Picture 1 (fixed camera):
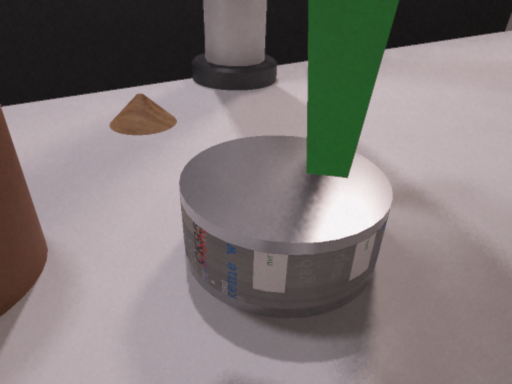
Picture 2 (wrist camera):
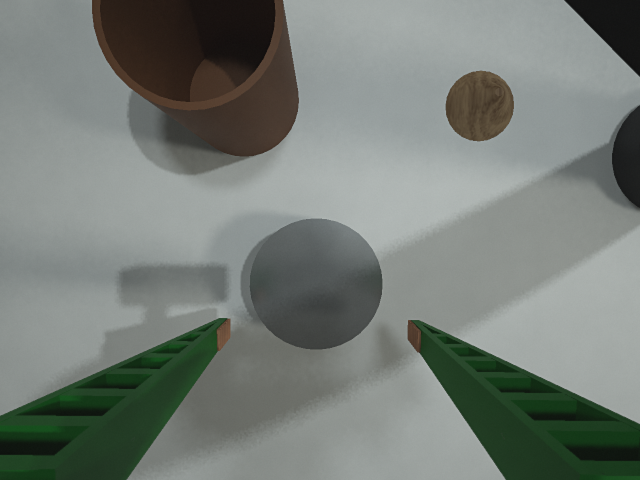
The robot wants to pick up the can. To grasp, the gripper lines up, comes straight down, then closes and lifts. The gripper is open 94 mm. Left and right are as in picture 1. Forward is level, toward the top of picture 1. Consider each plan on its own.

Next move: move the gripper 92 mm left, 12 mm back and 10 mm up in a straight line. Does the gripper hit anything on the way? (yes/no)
no

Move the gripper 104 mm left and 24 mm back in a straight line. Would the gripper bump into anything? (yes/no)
no

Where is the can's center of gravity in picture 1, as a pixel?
(281, 211)

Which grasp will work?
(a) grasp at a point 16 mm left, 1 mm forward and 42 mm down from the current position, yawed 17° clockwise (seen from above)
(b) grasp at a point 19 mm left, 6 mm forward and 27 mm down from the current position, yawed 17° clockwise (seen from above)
(a)

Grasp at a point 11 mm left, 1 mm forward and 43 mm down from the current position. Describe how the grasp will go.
It's held firmly, and lifts cleanly.

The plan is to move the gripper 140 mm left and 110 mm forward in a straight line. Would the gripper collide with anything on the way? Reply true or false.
false

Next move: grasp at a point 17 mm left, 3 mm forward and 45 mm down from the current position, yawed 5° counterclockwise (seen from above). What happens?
It's held firmly, and lifts cleanly.

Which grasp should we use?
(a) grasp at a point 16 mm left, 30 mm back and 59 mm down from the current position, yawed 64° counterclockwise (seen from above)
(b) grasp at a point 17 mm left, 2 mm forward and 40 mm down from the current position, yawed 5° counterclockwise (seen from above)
(b)

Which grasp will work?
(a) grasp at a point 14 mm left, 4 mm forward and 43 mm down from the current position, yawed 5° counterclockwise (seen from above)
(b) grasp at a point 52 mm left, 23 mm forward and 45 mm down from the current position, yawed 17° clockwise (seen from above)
(a)

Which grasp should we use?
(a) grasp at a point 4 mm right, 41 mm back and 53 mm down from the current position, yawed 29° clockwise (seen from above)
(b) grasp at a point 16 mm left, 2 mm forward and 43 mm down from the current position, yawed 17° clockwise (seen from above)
(b)
